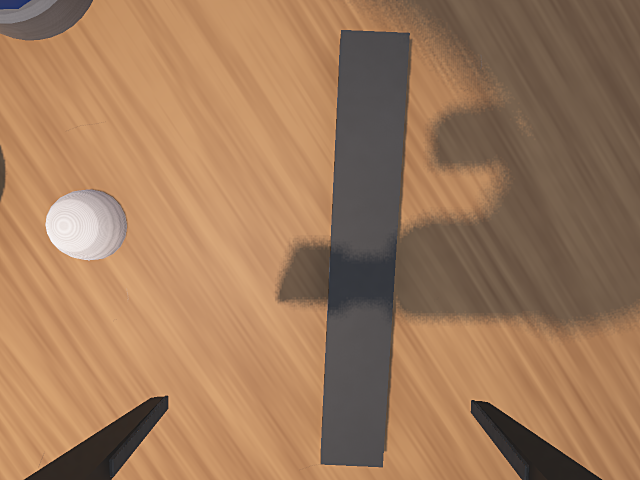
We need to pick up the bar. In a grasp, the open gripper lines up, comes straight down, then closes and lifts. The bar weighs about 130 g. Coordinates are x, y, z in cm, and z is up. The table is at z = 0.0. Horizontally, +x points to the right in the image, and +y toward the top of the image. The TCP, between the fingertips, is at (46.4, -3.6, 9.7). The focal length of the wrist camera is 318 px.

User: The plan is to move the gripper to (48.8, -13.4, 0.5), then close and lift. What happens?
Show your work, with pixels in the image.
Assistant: Open fingertips: (276, 462) and (436, 465)
Their height above the table: 0.5 cm
Way in: clear.
Between the pads: nothing. They close 0.2 cm to the side of it.
Answer: The fingers miss it, and close on air.
